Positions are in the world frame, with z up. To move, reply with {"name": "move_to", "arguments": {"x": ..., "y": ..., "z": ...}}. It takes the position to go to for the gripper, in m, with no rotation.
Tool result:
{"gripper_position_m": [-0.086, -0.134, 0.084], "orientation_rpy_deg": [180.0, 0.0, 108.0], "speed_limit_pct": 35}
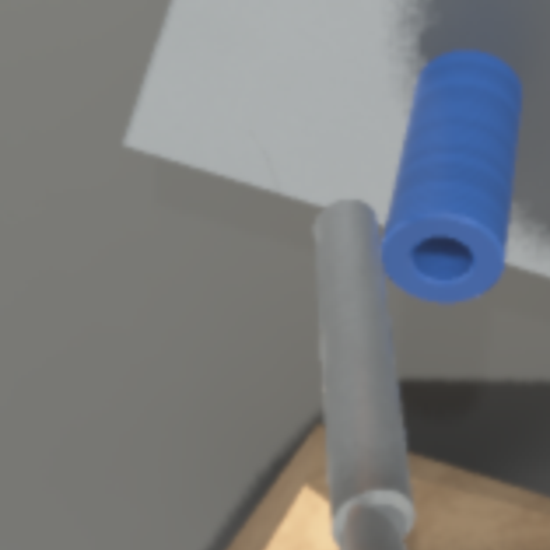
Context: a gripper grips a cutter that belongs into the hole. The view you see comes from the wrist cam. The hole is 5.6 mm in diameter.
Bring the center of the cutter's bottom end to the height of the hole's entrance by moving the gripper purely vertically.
{"name": "move_to", "arguments": {"x": -0.086, "y": -0.134, "z": 0.081}}
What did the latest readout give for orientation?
[180.0, 0.0, 108.0]
